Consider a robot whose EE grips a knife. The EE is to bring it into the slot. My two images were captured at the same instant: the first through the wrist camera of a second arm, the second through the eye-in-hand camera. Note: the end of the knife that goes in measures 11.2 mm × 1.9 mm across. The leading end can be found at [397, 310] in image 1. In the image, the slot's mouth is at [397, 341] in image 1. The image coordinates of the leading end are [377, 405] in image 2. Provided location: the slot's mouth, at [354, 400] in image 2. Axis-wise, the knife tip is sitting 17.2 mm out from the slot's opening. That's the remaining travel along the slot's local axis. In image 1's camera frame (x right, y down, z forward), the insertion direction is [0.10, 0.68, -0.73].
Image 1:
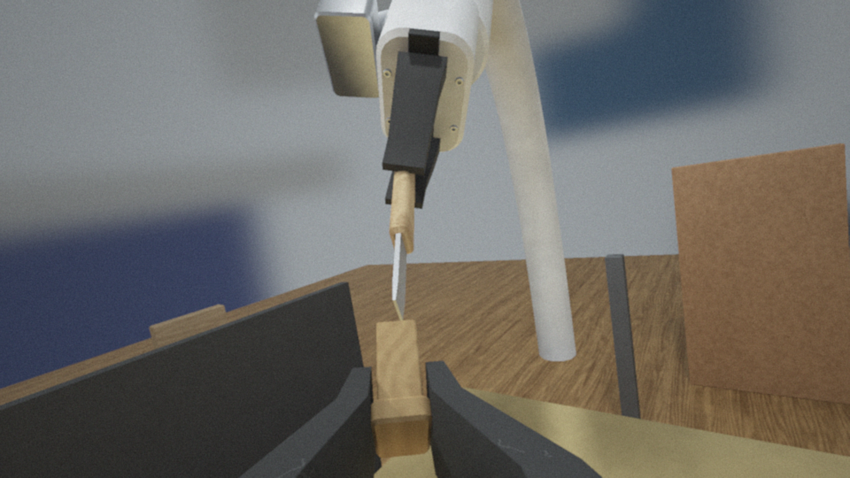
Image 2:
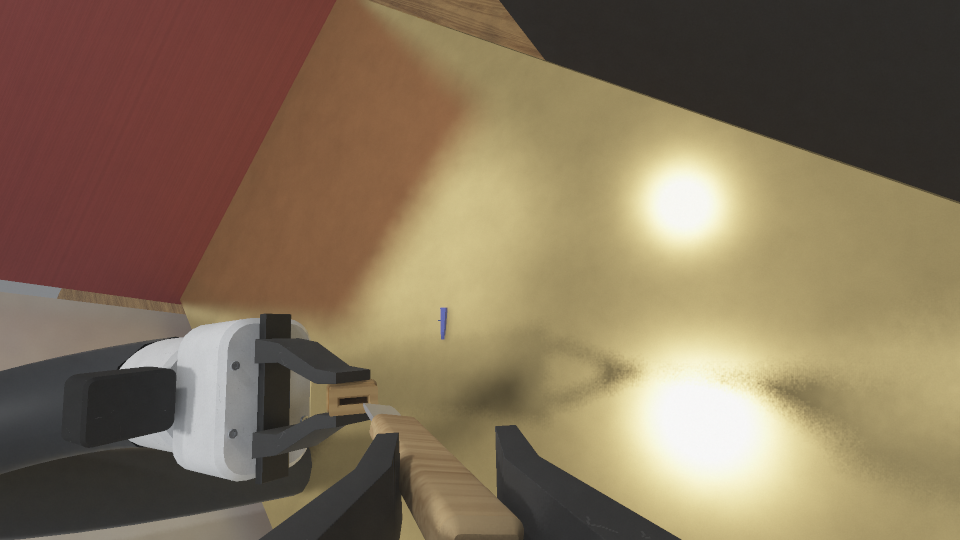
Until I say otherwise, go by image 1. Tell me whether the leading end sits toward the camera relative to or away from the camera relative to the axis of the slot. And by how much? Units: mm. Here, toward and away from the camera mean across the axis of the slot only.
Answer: Away, 8.2 mm

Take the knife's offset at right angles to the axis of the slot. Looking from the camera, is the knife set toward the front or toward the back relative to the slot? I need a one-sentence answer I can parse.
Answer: It is set toward the back.

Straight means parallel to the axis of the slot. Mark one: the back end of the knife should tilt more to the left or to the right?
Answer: left

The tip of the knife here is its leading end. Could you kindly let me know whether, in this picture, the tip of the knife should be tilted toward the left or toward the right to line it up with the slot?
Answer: The tip should be tilted toward the right.

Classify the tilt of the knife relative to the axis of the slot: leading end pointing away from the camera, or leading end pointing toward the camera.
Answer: Toward

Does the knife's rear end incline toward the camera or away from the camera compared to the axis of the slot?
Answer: Away

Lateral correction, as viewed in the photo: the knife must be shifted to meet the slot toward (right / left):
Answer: Left

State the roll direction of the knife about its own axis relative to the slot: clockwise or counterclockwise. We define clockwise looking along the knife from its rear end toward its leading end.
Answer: Clockwise

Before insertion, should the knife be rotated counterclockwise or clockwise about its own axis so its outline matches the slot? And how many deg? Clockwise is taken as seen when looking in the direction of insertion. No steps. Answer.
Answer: Counterclockwise, 12 degrees

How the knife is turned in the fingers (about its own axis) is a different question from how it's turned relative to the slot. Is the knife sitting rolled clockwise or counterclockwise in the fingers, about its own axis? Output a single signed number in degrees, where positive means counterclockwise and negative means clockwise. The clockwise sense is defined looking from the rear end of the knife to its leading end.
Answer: -13
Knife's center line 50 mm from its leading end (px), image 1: [402, 221]
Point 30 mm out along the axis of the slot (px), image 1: [393, 266]
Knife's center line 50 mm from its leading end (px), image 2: [402, 439]
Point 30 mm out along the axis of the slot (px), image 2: [357, 409]
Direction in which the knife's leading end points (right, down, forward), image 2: [-0.37, 0.09, 0.93]
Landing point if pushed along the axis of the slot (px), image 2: [373, 401]
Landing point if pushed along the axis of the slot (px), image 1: [400, 355]

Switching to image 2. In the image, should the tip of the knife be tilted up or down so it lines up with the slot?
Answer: down
